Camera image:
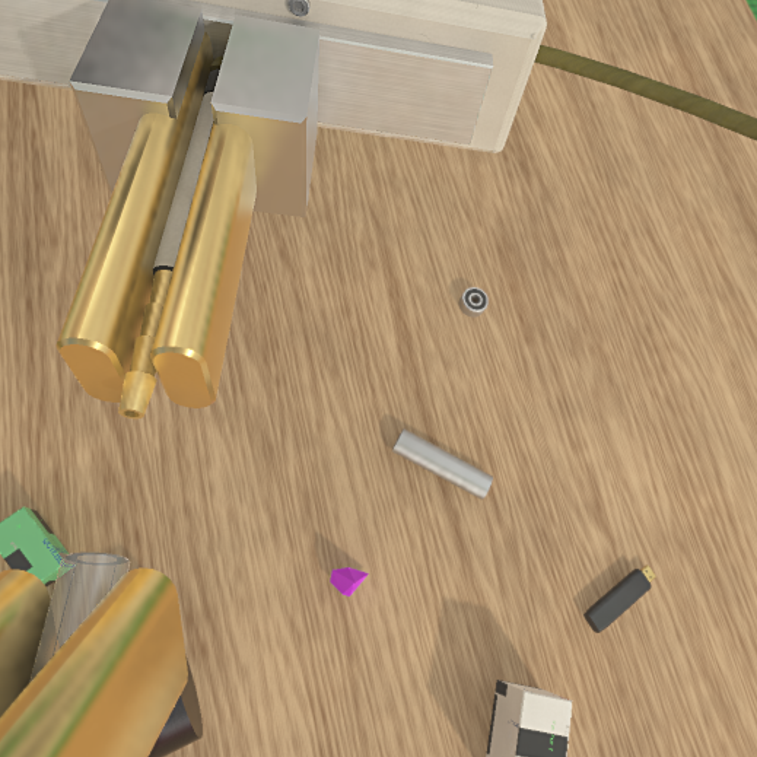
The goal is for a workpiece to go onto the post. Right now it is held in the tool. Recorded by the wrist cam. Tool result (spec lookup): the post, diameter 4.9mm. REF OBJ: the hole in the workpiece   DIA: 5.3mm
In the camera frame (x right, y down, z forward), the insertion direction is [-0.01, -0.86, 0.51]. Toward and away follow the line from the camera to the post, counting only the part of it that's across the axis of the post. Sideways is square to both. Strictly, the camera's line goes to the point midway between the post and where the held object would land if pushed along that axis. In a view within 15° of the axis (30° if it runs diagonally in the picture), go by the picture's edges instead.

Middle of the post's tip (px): (131, 414)
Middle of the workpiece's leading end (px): (97, 558)
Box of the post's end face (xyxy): [118, 408, 143, 419]
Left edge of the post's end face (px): (118, 411)
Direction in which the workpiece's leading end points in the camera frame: [-0.05, -0.86, 0.51]
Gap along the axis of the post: 23 mm
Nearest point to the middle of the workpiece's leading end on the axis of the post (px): (92, 555)
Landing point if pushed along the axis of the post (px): (134, 420)
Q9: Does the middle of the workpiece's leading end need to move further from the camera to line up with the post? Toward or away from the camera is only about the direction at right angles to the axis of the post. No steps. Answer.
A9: No
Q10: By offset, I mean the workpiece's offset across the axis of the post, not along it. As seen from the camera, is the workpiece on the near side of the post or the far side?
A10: far
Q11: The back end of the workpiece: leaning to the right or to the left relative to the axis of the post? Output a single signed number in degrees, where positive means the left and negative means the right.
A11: -2
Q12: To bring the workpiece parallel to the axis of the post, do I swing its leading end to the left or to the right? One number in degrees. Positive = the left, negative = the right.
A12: -2
